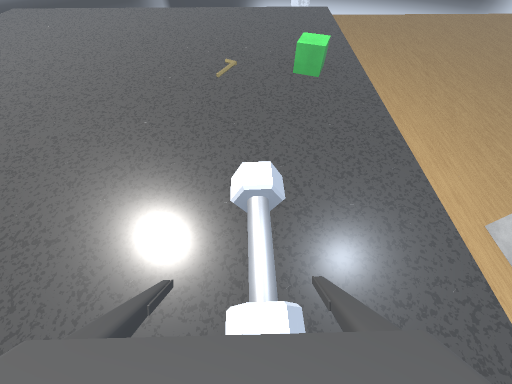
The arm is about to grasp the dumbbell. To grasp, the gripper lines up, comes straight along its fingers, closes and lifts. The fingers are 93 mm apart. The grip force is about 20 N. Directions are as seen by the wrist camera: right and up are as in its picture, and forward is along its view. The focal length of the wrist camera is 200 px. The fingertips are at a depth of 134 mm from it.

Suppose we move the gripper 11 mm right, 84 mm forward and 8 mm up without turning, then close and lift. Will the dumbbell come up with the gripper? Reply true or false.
true

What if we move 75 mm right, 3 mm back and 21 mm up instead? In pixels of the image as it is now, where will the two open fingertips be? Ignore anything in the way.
(285, 253) and (427, 250)

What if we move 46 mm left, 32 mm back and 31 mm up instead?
(57, 251) and (239, 247)

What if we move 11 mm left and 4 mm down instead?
(157, 289) and (296, 285)

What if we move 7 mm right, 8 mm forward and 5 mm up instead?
(188, 271) and (319, 267)
